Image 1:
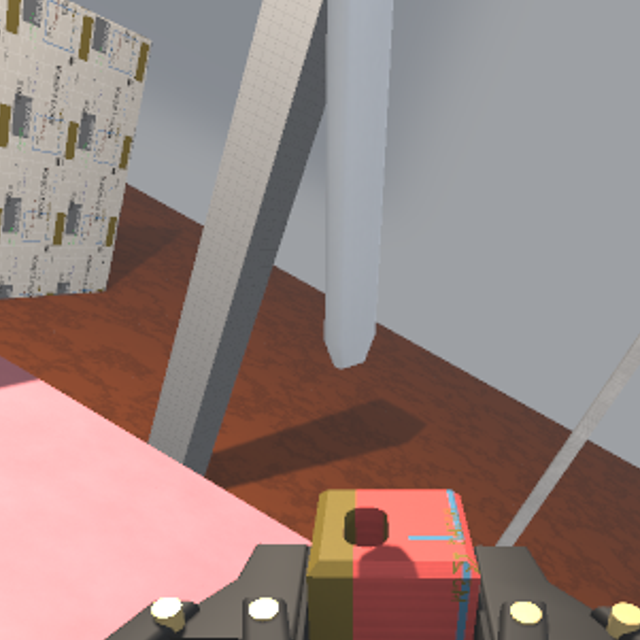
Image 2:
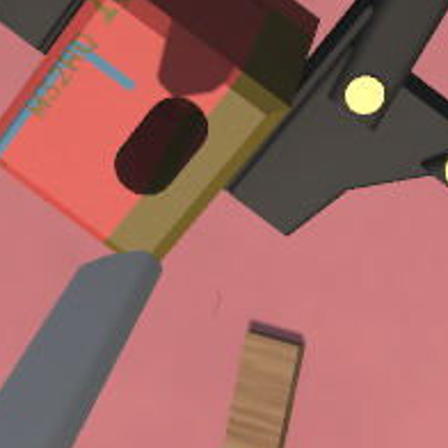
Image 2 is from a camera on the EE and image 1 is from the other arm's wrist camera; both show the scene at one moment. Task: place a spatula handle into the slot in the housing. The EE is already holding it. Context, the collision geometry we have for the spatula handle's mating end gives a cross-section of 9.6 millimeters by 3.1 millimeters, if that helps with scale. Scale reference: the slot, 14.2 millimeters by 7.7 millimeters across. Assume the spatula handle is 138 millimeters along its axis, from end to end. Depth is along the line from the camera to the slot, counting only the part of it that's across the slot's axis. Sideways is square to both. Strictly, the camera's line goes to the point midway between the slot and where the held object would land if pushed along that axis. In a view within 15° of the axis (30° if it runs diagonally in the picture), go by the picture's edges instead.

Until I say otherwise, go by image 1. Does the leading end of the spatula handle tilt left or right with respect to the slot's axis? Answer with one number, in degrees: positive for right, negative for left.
-2
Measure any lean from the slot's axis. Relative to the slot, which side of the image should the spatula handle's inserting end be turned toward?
Right
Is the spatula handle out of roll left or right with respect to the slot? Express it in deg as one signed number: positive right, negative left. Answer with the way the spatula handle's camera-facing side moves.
-42
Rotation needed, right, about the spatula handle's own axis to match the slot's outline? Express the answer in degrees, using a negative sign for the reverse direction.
42
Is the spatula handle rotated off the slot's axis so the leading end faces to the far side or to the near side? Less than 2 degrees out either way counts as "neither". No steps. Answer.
far side
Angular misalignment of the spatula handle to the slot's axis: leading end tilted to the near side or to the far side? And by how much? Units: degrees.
3 degrees to the far side
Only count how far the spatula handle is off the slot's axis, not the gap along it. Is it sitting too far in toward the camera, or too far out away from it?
Too far out away from it
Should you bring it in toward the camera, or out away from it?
In toward the camera
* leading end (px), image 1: [349, 363]
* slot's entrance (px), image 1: [366, 526]
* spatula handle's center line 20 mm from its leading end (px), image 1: [354, 213]
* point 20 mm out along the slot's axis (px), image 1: [367, 413]
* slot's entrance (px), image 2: [160, 147]
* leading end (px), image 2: [125, 260]
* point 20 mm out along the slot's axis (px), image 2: [130, 206]
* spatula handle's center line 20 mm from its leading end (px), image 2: [87, 326]
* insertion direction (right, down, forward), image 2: [0.29, -0.43, 0.85]
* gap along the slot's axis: 27.0 mm
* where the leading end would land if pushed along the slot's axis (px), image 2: [166, 175]
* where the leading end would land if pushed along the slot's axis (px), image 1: [350, 518]
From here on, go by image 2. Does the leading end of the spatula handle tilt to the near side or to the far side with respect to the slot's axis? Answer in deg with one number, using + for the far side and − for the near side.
3
